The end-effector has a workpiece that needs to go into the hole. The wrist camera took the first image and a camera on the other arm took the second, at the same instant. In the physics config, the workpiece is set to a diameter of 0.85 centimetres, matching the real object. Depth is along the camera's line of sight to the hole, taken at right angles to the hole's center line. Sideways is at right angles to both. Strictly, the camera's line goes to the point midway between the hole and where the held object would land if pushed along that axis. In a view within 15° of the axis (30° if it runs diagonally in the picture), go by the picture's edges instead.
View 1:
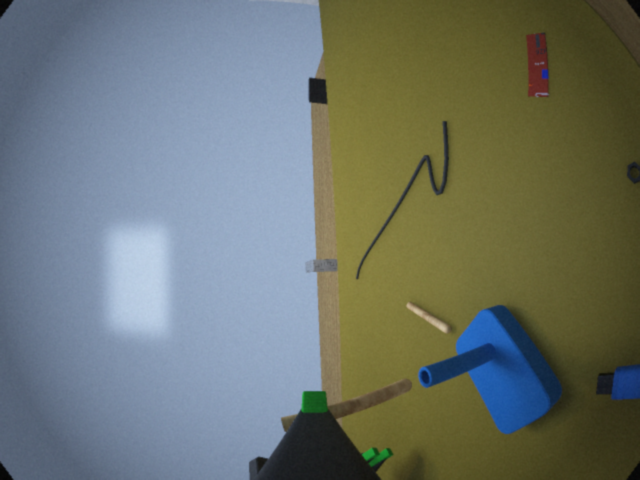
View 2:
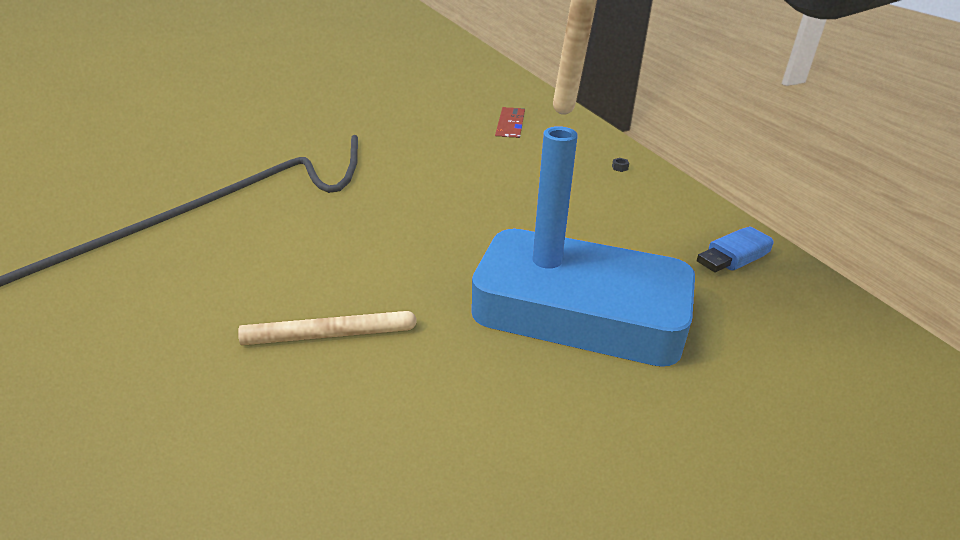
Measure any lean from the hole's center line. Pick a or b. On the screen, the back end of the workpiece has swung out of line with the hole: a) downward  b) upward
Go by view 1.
a
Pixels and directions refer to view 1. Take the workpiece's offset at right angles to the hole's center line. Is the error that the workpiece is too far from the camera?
Yes
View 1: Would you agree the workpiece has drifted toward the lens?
No
